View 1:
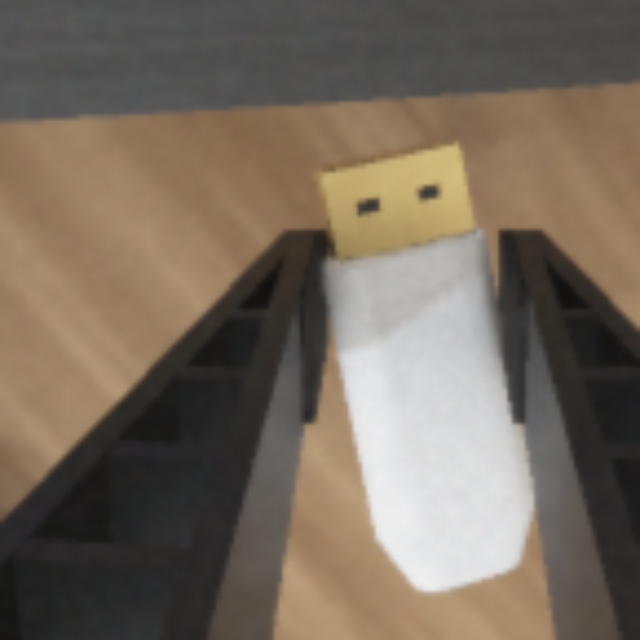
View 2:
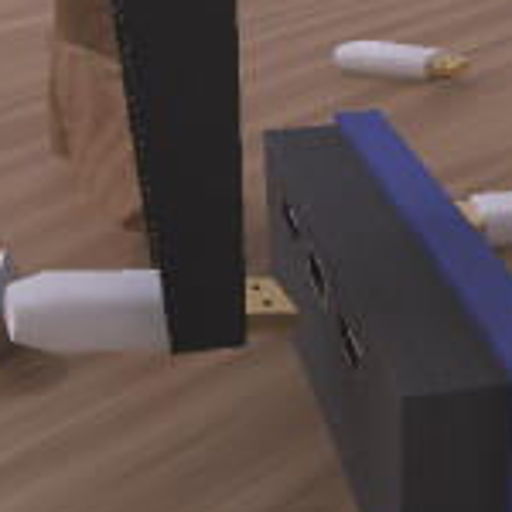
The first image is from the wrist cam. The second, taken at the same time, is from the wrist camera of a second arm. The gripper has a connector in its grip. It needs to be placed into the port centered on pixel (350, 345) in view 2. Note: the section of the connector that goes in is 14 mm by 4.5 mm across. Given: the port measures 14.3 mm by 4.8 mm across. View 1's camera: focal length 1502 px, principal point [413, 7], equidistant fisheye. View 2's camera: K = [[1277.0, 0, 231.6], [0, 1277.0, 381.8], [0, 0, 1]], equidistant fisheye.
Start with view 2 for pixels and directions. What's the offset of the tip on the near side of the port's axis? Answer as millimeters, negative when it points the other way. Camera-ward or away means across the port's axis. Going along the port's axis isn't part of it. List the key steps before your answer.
View 2: tip at [285, 307], port at [350, 345]
View 1: tip at [384, 154], port at [531, 73]
Let g be the gap along the axis, d the offset away from view 2's camera, and s the offset downward in view 2
s ≈ -6.9 mm
In view 2 it looks 9.6 mm out along the axis: 0.98 g + 0.19 d = 9.6
In view 1 it looks -14.2 mm across the axis (right is positive): -1.0 d + 0.08 s = -14.2
Solving: g = 7.1 mm, d = 13.6 mm
=> -13.6
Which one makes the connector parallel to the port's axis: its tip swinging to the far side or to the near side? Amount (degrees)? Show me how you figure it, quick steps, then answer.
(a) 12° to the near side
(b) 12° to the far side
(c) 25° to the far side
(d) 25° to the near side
If it were straight, the connector would be seen about 82° from end-on
It's seen about 70° from end-on
Its tail end leans 82 - 70 = 12° to the near side, so its tip points to the far side
=> a
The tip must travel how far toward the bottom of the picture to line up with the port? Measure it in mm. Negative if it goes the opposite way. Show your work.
Tip at [285, 307], port at [350, 345]
Gap along the axis ≈ 7.2 mm
Pushed straight in, it lands at [329, 302]
Its miss has a component of 44.3 px toward the top of the picture
Scale that way ≈ 6.43 px/mm
Offset = 44.3 / 6.43 = 6.9 mm
=> 6.9
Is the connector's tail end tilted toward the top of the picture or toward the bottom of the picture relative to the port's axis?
Up
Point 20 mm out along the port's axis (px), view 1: [528, 264]
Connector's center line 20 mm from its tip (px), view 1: [422, 350]
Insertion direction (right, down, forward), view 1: [0.00, -0.99, -0.14]
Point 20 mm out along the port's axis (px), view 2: [218, 360]
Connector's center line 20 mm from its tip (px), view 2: [164, 309]
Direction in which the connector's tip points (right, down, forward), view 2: [0.95, -0.03, 0.30]
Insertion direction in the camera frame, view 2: [0.99, -0.12, 0.09]
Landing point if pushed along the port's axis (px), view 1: [384, 82]
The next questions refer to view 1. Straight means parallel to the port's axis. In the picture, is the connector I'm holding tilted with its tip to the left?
Yes
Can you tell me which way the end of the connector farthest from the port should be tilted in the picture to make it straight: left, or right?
Left
